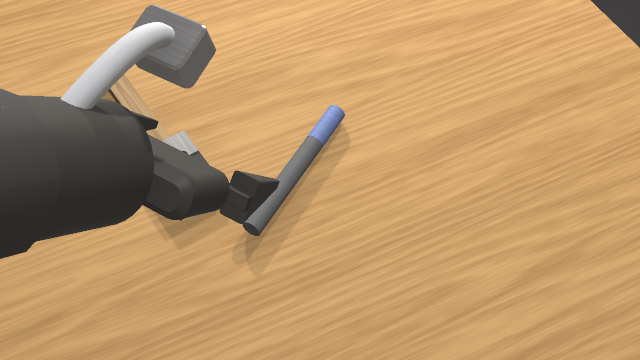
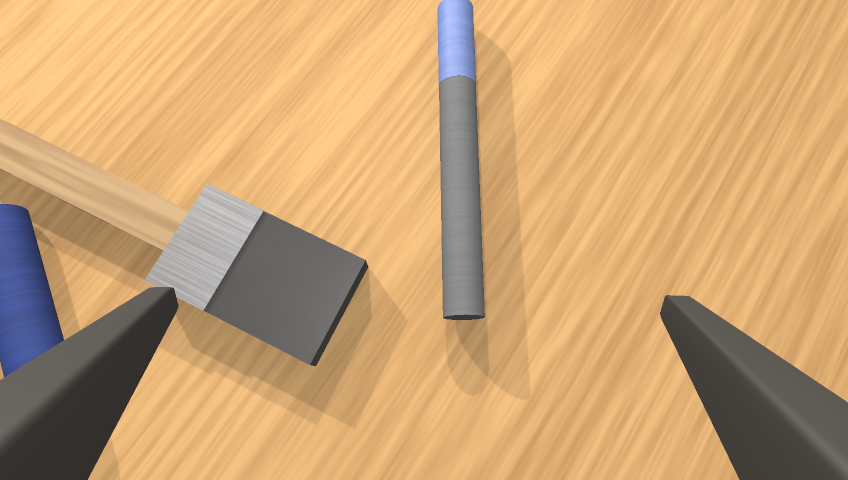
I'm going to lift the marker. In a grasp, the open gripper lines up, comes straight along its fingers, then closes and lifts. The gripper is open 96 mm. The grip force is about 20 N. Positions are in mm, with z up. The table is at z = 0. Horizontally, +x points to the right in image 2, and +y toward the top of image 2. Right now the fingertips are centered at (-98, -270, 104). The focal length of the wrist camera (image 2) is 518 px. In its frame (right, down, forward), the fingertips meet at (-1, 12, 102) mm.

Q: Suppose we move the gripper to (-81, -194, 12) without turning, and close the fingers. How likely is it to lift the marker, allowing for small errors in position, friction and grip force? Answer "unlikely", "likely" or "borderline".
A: borderline
